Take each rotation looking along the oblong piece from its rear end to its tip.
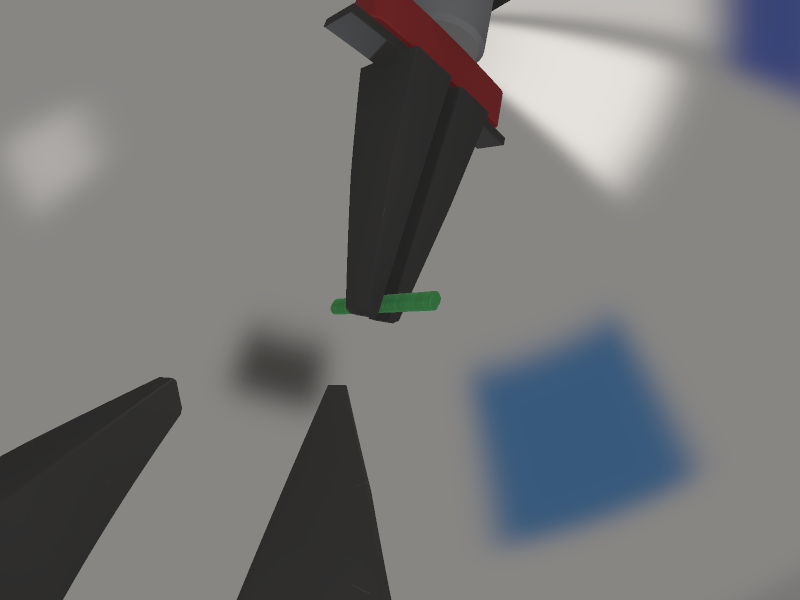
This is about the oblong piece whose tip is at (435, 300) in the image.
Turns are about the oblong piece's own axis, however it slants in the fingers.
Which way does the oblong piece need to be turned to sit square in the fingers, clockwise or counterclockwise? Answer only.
clockwise
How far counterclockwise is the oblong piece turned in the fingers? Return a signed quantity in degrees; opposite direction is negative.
28
